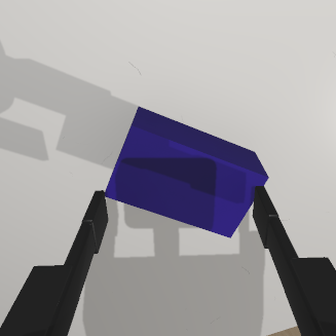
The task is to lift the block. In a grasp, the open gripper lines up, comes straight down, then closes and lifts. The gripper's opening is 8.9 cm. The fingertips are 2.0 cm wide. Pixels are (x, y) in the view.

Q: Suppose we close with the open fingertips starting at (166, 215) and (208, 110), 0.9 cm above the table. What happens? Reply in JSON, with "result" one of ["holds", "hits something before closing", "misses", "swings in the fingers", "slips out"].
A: {"result": "holds"}
